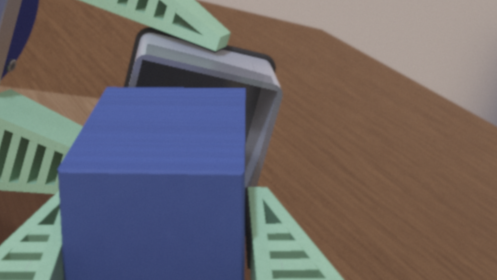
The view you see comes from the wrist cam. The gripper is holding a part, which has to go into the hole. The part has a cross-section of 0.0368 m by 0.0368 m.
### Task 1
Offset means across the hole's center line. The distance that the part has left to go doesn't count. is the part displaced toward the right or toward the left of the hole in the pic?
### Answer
toward the left
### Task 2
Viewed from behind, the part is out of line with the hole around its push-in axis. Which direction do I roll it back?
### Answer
Clockwise
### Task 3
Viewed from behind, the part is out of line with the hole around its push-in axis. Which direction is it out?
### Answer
Counterclockwise
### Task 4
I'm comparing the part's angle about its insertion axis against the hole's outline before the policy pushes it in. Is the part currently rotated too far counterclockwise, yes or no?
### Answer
Yes.
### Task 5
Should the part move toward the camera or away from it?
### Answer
toward
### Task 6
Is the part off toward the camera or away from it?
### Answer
away
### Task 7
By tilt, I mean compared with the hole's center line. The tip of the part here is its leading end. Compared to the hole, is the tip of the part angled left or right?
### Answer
Right.
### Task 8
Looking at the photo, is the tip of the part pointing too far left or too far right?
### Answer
It's pointing too far right.
